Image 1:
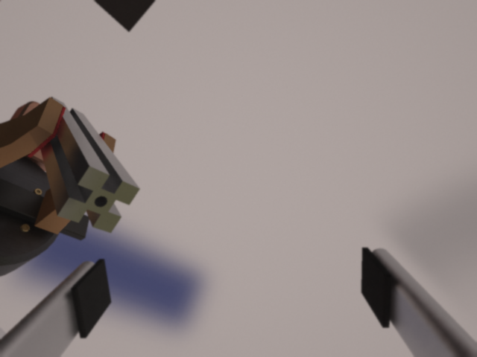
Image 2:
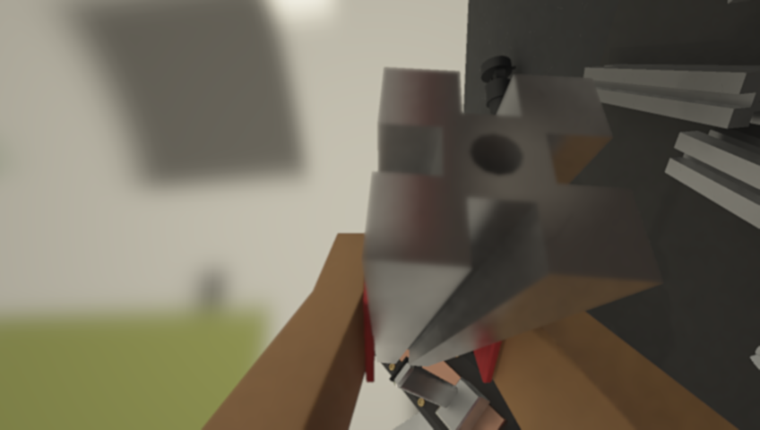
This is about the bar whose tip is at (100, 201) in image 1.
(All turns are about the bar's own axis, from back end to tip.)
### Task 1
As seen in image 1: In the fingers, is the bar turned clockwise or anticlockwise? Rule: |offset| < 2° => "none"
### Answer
Anticlockwise

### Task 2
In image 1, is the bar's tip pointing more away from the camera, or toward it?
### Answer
Toward

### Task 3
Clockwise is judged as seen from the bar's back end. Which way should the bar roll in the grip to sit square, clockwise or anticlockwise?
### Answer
Anticlockwise

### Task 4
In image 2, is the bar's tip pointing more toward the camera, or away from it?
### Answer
Away
